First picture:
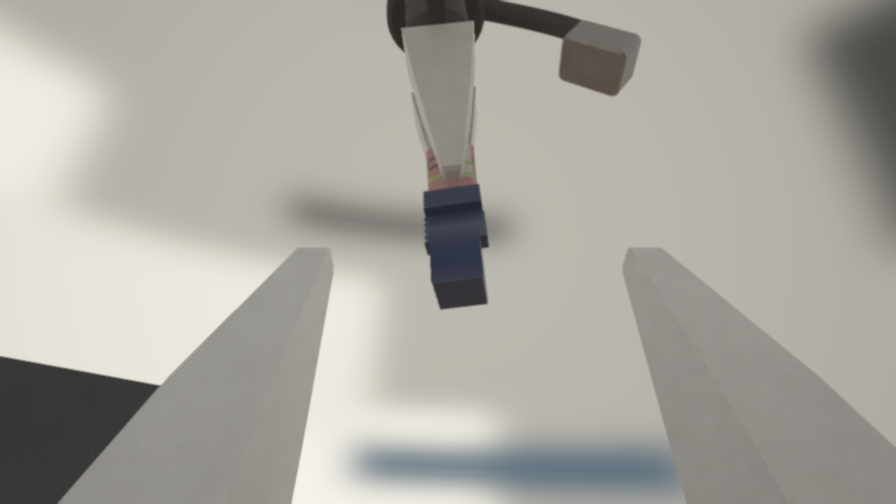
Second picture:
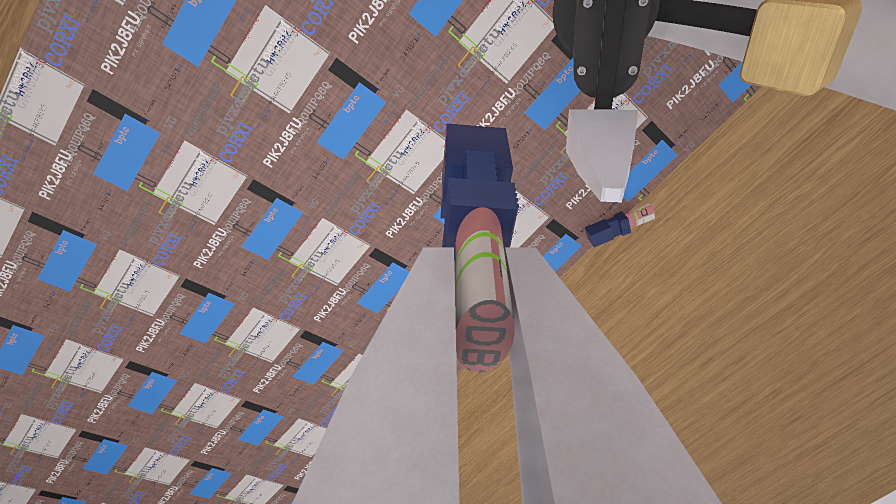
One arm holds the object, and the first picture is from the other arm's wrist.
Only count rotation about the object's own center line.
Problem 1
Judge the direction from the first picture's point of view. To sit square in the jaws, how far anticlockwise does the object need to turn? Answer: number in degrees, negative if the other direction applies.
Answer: -5
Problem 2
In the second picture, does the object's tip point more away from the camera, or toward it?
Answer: away
